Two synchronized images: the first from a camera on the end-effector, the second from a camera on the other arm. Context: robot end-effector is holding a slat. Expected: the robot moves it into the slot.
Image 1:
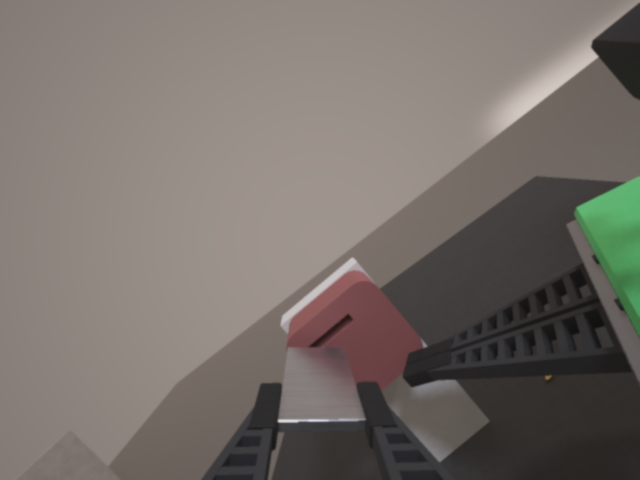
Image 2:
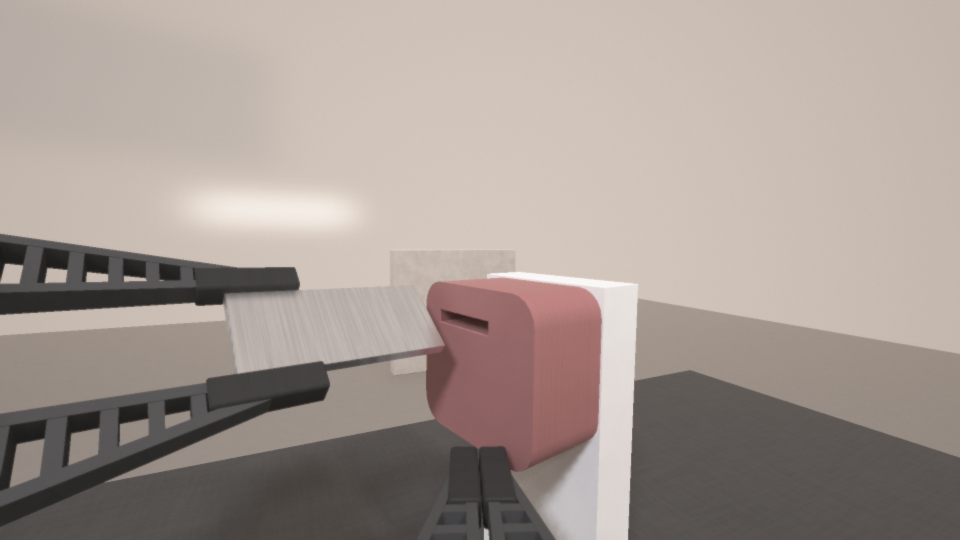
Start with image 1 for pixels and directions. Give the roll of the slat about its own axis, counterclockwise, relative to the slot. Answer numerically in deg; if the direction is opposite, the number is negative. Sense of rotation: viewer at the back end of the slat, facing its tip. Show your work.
Across its tip, its midline runs from (287, 351) to (343, 350)
Matched to the slot, that would run from (294, 369) to (337, 333)
So it's rolled about 41° clockwise
=> -41

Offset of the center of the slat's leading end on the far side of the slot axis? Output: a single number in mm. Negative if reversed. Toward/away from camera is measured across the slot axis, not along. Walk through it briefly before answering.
Image 1: tip at (316, 351), slot at (330, 334)
Image 2: tip at (427, 317), slot at (462, 321)
Let g be the gap along the axis, d the offset away from image 1's camera, and s the offset to the right in image 1
s ≈ -9.9 mm
In image 1 it looks 7.4 mm out along the axis: 0.36 g + 0.93 d + 0.06 s = 7.4
In image 2 it looks 14.4 mm out along the axis: 0.82 g + 0.41 d - 0.4 s = 14.4
Solving: g = 10.5 mm, d = 4.5 mm
=> 4.5

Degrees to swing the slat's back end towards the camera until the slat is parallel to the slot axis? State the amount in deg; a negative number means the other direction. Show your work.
Tip at (316, 351)
50 mm back along its center line: (319, 395)
If it were straight, that would be at (320, 398)
The difference has a component of 2.7 px closer to the camera
At about 2.14 px/mm, that's 2.7 / 2.14 = 1.3 mm
Its back end leans asin(1.3 / 50) = 1° that way, so its tip points farther from the camera
=> -1
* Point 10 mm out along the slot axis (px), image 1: (331, 340)
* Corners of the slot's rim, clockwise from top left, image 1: (306, 348), (348, 313), (353, 320), (311, 355)
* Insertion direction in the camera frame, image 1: [-0.05, -0.09, 0.99]
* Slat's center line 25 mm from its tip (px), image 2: (371, 322)
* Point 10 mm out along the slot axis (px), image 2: (442, 324)
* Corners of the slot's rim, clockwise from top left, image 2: (440, 309), (488, 321), (487, 335), (440, 321)
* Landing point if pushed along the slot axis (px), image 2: (447, 314)
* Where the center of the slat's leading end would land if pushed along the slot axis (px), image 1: (315, 344)

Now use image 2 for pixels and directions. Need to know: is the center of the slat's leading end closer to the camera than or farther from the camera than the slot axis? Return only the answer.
Farther
